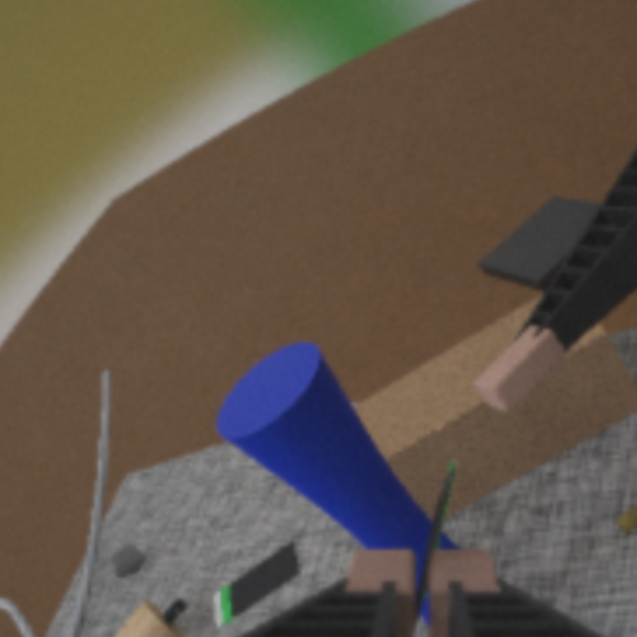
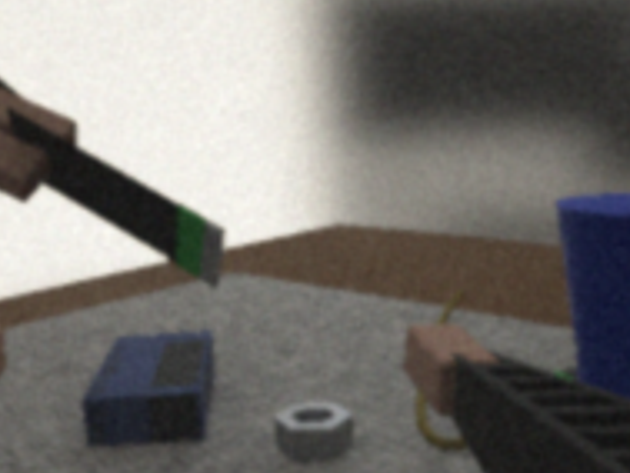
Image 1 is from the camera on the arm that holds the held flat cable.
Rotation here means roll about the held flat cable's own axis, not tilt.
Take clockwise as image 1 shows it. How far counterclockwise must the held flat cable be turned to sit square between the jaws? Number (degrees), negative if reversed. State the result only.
11.9
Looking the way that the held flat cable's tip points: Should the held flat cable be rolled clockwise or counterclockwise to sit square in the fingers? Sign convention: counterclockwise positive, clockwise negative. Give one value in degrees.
11.9
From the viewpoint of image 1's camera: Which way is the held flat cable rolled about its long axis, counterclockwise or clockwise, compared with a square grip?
clockwise
